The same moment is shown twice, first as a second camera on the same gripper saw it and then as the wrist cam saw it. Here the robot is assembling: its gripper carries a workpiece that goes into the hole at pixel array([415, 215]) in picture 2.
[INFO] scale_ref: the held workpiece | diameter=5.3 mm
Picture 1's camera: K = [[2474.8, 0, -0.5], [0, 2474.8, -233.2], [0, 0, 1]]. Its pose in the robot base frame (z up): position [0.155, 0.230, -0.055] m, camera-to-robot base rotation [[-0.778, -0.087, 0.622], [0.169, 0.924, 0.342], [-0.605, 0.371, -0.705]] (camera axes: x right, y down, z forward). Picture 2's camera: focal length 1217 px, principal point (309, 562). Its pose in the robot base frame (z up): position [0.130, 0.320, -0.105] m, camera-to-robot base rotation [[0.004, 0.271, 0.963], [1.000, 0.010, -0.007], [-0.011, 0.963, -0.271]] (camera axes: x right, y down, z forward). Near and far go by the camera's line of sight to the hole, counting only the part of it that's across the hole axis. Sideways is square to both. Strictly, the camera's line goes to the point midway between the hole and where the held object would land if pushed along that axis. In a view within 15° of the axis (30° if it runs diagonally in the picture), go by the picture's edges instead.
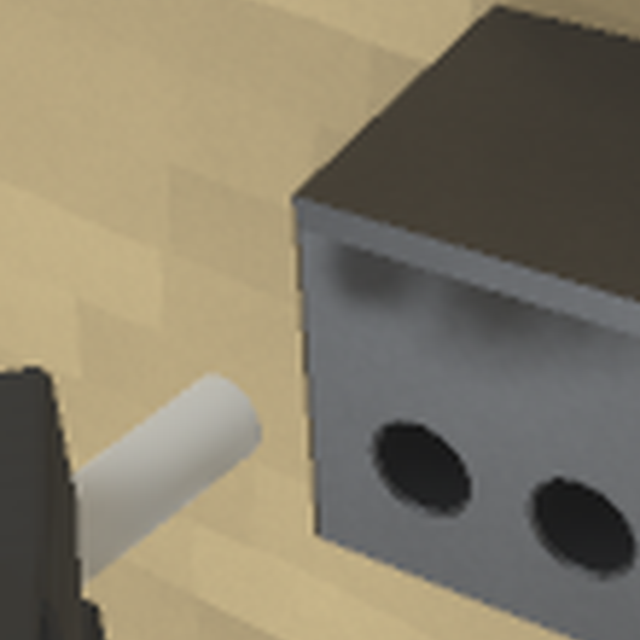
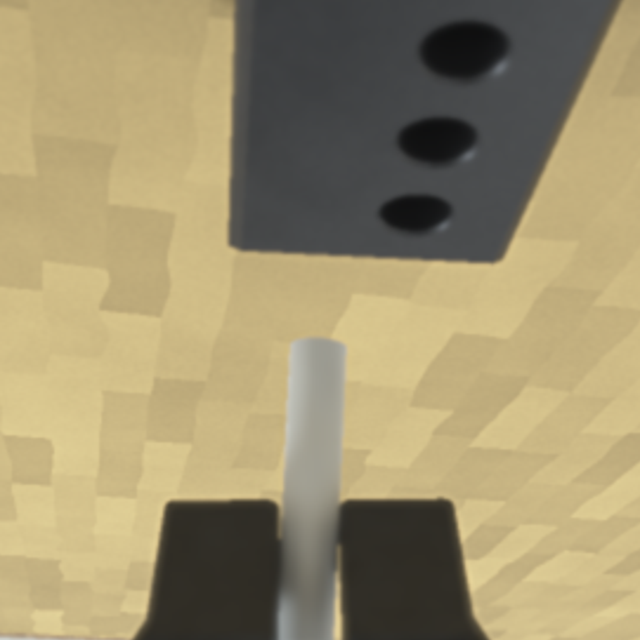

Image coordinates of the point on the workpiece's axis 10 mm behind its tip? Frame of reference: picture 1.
(118, 498)

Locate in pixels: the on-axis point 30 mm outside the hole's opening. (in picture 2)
(419, 530)

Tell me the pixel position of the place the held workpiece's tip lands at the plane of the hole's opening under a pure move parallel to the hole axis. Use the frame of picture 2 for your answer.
(319, 253)

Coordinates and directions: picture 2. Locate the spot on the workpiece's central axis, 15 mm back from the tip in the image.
(311, 502)

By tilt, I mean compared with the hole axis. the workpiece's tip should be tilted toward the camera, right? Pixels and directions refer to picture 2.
no

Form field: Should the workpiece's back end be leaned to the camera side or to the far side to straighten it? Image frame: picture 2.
The back end should be leaned 6.8° to the camera side.

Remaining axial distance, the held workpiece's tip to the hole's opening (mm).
9.9 mm

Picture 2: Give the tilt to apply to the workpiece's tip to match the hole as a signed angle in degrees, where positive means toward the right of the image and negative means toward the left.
-2.3°

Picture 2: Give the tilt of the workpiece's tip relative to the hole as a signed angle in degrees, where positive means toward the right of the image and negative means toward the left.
+2.3°

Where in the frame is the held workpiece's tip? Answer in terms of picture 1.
(227, 414)

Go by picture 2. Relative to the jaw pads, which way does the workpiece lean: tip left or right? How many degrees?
Right, 3.0°

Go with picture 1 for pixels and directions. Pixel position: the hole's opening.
(420, 469)

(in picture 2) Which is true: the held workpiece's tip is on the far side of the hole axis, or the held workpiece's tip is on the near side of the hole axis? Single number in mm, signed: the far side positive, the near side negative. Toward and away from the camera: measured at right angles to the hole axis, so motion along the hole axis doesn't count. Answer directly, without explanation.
6.5

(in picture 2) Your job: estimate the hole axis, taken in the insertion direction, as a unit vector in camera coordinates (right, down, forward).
[0.01, -0.96, 0.27]

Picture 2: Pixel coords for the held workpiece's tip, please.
(318, 347)

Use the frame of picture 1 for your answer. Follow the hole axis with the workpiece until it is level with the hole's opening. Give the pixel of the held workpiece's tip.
(310, 329)
